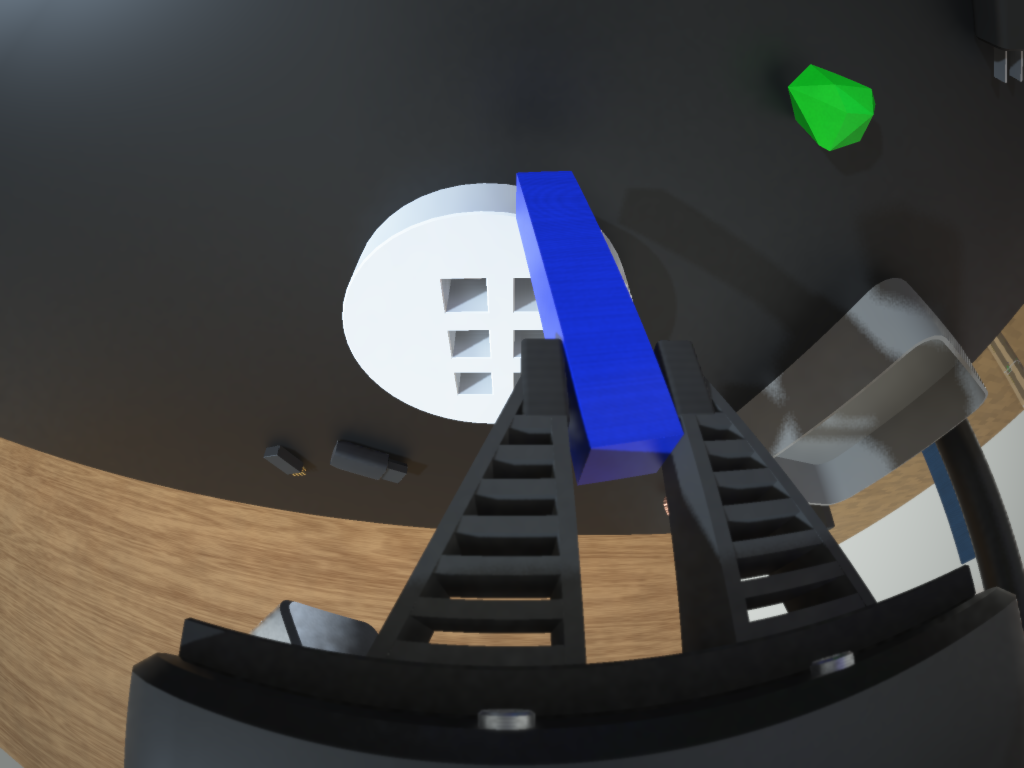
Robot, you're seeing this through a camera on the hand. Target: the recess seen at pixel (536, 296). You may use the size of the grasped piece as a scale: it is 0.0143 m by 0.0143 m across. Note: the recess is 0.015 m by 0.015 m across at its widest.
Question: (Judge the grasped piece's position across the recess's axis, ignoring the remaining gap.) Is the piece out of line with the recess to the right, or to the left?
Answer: right
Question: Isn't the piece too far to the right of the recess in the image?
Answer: Yes
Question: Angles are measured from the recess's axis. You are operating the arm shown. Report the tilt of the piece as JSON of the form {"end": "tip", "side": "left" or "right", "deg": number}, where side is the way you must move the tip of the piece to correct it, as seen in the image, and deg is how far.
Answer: {"end": "tip", "side": "right", "deg": 7}
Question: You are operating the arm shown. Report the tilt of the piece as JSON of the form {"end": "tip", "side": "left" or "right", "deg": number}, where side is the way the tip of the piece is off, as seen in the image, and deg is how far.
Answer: {"end": "tip", "side": "left", "deg": 7}
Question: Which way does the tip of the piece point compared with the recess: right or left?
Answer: Left
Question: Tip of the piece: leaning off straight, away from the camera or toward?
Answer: Toward
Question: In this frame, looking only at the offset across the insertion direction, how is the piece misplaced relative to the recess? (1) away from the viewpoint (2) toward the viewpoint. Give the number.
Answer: 2
